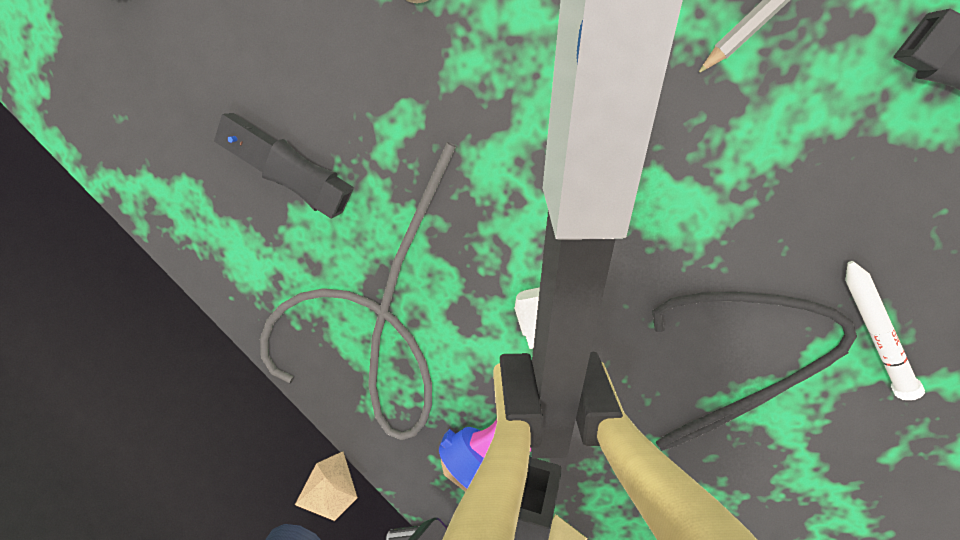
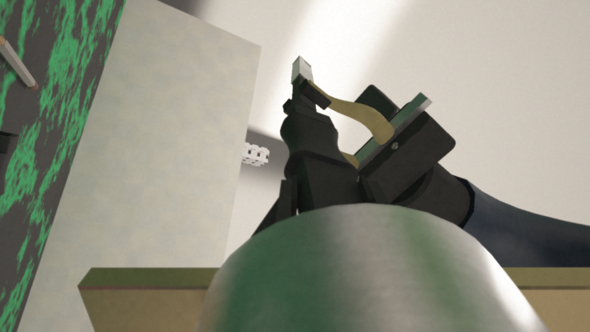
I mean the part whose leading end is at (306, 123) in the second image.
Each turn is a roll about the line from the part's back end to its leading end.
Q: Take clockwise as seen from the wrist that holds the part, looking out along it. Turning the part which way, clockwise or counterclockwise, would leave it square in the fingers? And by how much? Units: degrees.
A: 21.2° counterclockwise
